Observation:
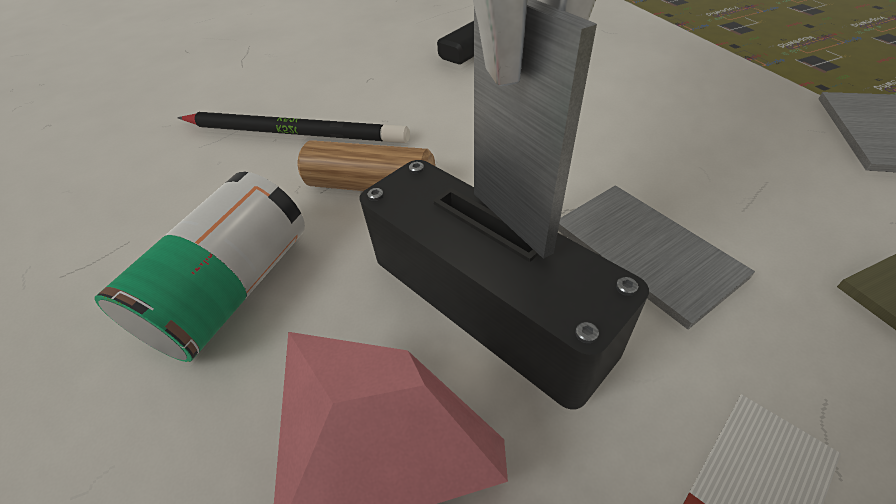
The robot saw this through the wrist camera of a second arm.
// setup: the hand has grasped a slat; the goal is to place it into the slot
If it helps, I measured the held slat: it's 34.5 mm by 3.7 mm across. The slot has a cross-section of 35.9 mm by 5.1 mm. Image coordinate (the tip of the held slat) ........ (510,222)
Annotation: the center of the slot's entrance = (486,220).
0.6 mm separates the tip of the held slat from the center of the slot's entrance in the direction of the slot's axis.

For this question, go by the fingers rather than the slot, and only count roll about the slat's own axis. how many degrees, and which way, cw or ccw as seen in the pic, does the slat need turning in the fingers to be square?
18° cw
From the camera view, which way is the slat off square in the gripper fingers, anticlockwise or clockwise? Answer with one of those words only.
anticlockwise
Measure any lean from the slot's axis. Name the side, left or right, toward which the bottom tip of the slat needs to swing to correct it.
right
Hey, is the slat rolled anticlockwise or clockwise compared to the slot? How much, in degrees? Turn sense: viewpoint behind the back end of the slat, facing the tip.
14° clockwise
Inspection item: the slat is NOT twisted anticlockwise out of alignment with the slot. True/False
True
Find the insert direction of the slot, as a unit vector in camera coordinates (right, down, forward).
[0.07, 0.68, 0.73]
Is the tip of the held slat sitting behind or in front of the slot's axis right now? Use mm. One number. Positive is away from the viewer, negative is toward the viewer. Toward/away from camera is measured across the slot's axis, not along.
-1.4
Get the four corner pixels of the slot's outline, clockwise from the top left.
(439,199), (450,191), (539,242), (528,252)
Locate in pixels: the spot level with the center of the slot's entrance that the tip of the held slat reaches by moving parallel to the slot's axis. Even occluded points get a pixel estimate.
(510,223)
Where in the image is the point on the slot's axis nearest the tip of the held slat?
(486,218)
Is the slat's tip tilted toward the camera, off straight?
Yes.
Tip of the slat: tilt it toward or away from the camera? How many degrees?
Away, 2°
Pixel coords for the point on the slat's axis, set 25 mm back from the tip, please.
(516,150)
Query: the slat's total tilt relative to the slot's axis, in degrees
2
